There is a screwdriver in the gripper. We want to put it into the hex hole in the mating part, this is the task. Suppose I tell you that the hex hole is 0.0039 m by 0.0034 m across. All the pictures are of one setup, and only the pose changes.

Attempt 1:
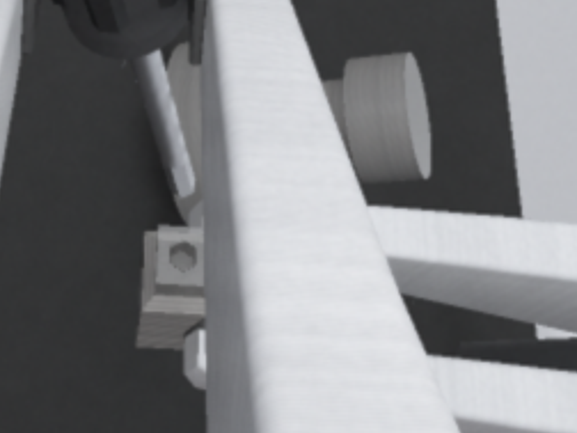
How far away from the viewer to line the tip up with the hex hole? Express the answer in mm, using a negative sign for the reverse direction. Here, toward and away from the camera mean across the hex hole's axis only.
-1
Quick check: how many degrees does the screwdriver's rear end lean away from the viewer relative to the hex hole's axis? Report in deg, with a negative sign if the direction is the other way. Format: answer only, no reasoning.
-4

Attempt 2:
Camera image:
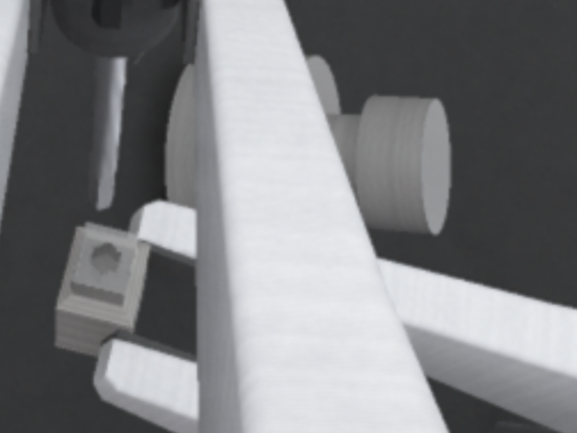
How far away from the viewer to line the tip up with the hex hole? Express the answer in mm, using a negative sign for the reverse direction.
-4
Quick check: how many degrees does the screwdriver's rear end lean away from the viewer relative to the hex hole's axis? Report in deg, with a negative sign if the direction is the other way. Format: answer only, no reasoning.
0

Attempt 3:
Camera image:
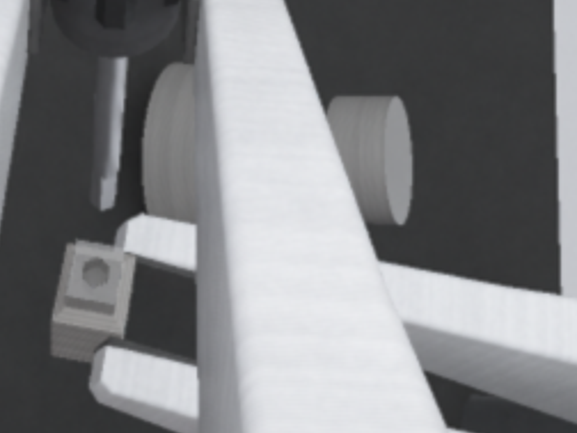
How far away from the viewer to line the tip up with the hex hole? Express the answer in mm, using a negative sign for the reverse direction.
0
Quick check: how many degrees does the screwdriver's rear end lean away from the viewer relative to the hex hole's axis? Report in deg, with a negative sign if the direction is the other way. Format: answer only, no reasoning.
0

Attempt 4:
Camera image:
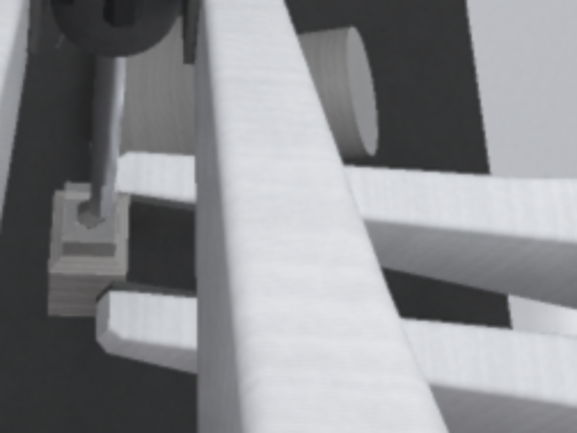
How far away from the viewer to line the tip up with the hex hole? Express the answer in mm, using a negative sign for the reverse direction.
2
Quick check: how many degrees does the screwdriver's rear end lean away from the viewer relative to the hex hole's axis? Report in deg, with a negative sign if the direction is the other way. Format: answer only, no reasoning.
0
